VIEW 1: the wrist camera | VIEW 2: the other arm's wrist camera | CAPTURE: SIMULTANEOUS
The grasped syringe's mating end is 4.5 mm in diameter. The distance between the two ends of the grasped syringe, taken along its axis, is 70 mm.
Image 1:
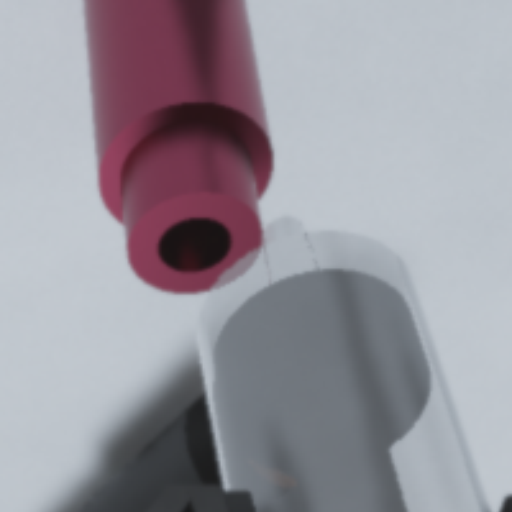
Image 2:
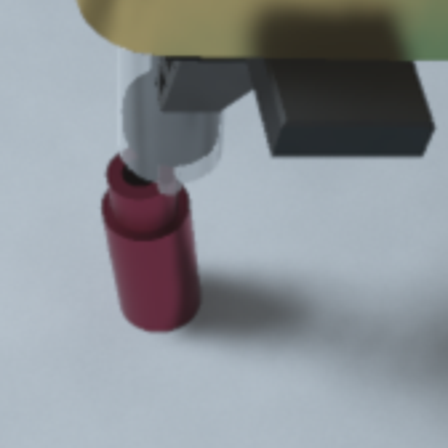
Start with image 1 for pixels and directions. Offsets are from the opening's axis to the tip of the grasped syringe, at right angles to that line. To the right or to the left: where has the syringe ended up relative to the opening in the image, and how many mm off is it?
To the right, 8 mm

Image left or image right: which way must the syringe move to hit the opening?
Image left

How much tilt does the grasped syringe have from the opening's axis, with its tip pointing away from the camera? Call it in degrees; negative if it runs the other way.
6

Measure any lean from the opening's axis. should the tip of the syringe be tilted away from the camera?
no

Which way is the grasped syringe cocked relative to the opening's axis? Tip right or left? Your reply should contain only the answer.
Left

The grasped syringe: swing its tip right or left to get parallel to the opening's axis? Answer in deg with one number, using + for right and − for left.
2

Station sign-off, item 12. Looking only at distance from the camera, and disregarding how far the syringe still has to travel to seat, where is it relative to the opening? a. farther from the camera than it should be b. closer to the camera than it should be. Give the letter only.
b

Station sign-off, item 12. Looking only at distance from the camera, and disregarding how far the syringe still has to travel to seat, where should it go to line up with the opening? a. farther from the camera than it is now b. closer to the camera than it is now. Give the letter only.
a
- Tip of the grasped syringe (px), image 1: (283, 234)
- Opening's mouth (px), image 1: (194, 245)
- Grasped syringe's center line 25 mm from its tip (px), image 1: (336, 442)
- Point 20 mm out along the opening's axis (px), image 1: (217, 420)
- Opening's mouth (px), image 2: (140, 172)
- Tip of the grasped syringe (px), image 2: (169, 186)
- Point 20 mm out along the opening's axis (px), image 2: (127, 93)
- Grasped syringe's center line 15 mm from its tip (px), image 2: (171, 127)
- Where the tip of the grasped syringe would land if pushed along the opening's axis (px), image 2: (170, 197)
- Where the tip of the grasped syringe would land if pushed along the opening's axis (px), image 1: (279, 210)
